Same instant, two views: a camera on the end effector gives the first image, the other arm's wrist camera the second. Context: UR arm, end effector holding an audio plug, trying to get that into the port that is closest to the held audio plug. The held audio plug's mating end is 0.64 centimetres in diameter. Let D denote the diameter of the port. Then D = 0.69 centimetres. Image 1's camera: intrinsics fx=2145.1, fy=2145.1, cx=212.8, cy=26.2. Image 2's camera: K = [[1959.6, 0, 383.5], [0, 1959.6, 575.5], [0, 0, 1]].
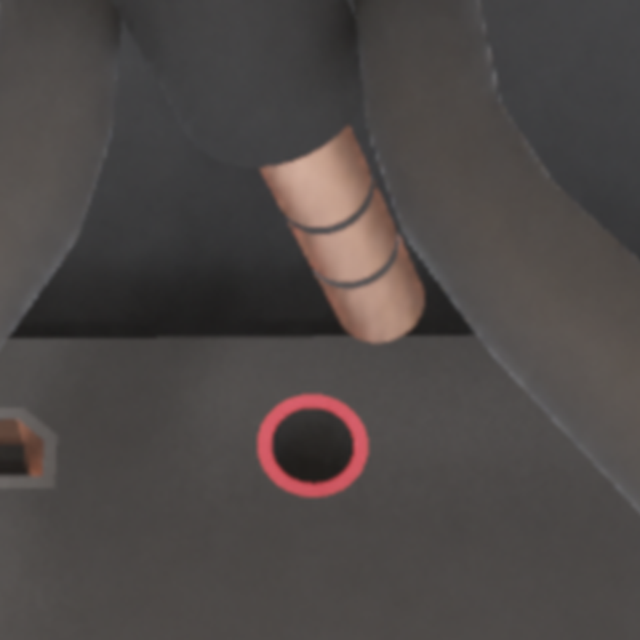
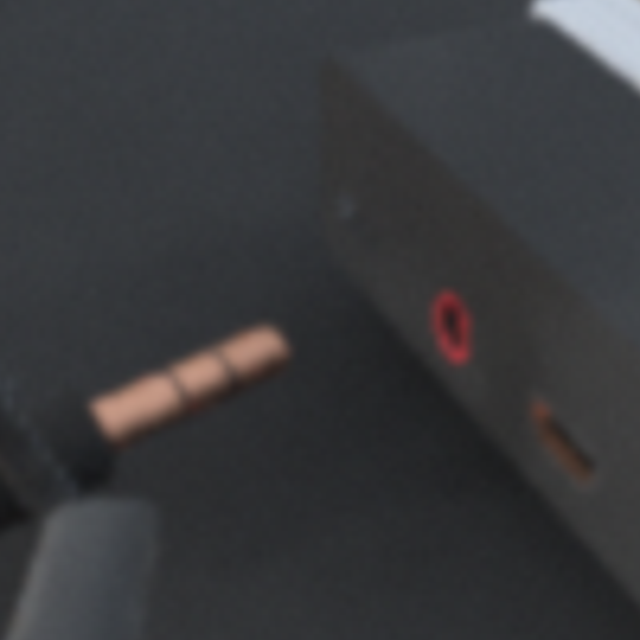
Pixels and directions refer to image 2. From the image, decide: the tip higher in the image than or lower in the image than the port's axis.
Higher

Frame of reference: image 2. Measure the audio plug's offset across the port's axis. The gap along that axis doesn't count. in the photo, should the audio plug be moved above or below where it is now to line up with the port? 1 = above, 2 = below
2

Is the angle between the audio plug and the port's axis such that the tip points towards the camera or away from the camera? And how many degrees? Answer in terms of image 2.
Away, 13 degrees

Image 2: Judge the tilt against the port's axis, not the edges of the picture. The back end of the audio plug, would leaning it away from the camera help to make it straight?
Yes

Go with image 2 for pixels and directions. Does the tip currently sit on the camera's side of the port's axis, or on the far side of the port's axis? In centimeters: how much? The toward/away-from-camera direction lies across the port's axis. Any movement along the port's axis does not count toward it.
Far side, 0.4 cm

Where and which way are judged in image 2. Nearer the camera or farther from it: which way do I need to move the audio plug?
Nearer the camera.

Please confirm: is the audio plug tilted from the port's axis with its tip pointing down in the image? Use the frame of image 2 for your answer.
No

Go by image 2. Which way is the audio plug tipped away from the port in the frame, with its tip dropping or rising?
rising
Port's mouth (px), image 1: (312, 445)
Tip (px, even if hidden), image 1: (383, 308)
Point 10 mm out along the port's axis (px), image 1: (315, 389)
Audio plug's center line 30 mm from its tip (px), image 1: (272, 81)
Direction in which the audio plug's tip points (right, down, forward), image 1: [0.29, 0.57, 0.77]
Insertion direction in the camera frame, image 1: [0.02, 0.59, 0.81]
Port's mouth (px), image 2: (453, 327)
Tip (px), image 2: (276, 348)
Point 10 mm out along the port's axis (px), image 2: (384, 344)
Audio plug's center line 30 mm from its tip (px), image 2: (84, 437)
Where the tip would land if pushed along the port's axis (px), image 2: (437, 309)
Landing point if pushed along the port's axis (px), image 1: (369, 446)

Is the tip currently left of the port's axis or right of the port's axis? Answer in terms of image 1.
Right

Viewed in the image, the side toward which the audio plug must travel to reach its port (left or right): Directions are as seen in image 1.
Left
